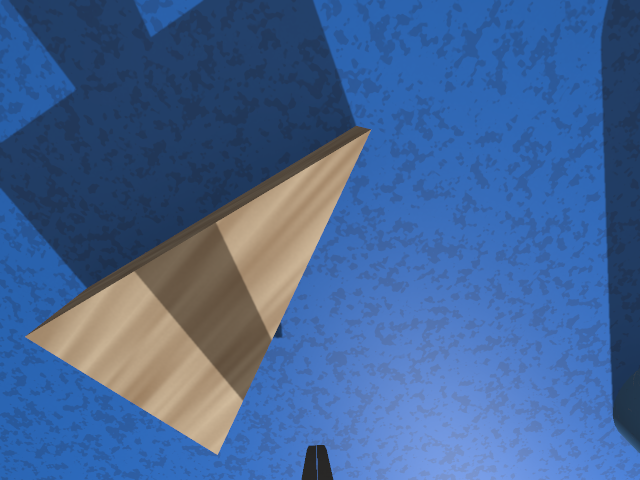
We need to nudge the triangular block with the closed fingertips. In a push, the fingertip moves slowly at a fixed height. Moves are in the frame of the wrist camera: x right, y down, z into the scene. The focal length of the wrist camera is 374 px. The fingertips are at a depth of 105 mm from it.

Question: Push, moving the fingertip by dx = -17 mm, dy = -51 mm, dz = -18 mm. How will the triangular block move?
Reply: It slides, and turns counterclockwise by about 25° (seen from above).
